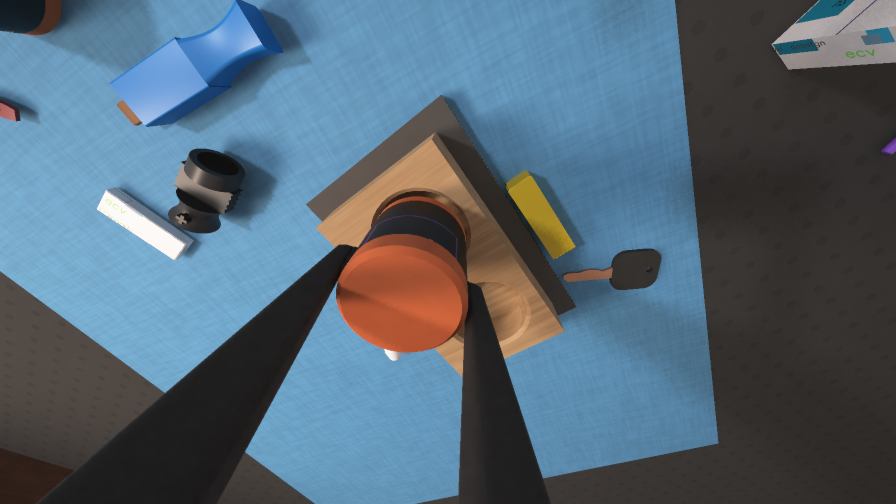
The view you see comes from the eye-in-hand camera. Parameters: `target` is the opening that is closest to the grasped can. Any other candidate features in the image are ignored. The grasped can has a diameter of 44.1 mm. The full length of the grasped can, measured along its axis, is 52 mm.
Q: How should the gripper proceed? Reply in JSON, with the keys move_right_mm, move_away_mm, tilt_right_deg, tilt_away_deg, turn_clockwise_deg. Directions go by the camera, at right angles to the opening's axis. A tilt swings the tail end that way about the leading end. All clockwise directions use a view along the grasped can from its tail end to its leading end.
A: {"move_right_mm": 0.0, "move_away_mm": -0.1, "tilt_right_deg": 1, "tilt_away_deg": 0, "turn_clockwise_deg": 0}
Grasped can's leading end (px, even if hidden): (420, 239)
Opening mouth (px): (420, 236)
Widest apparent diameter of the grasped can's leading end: 83 px
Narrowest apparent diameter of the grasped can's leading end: 74 px
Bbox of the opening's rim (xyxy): [375, 192, 466, 275]
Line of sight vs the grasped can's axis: 27 degrees
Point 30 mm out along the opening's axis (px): (412, 268)
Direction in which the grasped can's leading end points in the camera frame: [0.04, -0.47, 0.88]
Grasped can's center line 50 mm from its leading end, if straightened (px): (403, 304)
